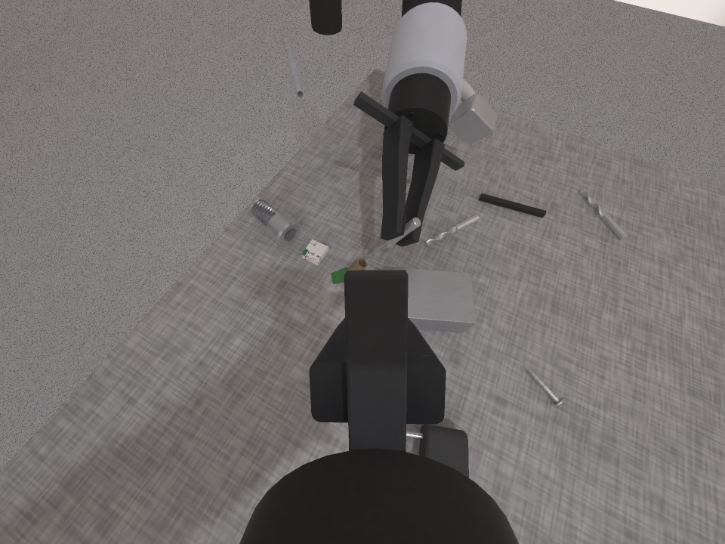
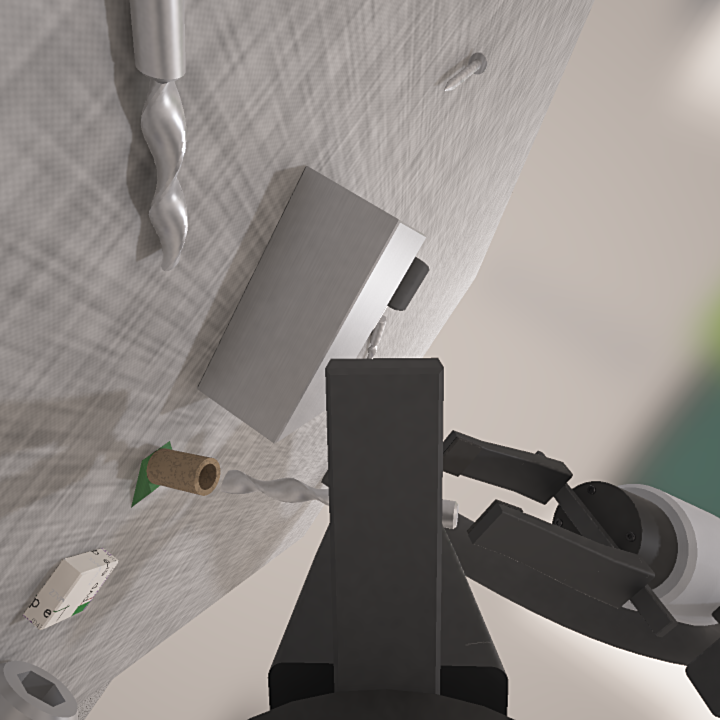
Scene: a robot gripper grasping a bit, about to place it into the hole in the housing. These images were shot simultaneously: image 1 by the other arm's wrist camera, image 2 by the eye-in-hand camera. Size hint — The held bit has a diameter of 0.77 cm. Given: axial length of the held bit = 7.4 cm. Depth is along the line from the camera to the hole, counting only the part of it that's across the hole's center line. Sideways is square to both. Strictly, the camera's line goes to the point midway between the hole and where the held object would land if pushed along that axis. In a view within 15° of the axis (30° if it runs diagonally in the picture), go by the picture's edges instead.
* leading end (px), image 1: [366, 259]
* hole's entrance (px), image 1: [362, 263]
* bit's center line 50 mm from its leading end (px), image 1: [398, 235]
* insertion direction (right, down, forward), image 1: [-0.53, 0.48, 0.70]
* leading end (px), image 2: [225, 480]
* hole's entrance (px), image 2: [207, 476]
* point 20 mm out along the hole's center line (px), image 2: [257, 487]
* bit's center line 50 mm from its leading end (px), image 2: [375, 503]
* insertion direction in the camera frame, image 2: [-0.90, -0.08, 0.42]
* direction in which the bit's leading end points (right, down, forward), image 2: [-0.96, -0.07, 0.27]
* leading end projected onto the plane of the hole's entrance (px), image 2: [208, 476]
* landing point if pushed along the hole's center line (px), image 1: [362, 263]
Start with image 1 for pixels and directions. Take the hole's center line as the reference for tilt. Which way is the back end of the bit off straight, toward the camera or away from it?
Toward the camera, by 8°.
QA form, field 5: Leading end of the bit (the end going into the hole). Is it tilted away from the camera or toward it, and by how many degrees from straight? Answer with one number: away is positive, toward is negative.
8°
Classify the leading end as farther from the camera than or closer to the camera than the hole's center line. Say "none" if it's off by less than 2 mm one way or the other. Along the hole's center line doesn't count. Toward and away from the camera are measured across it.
none
